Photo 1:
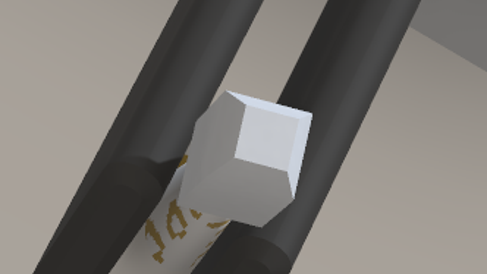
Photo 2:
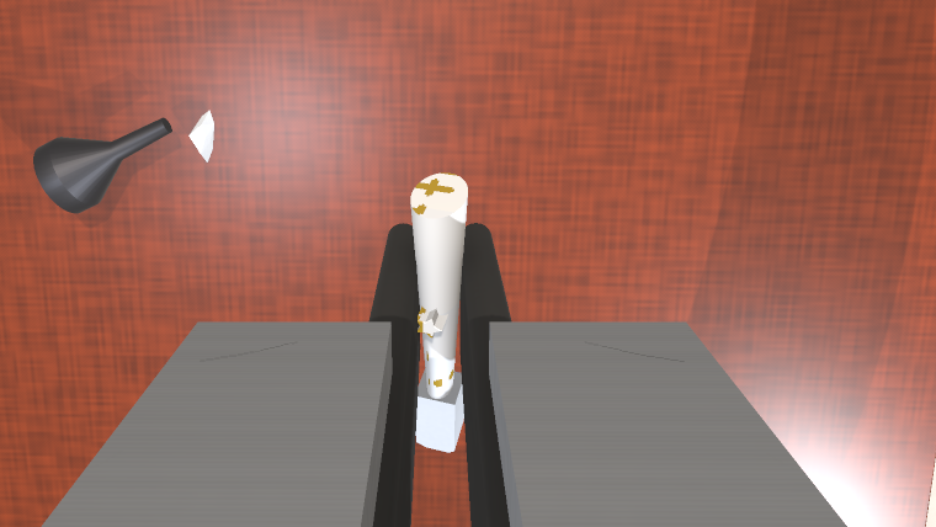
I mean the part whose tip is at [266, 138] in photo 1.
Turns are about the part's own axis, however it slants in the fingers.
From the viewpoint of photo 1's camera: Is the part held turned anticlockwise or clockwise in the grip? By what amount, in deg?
16° anticlockwise

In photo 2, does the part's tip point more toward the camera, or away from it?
Away

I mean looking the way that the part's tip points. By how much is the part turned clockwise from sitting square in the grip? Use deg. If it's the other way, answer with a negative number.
+16
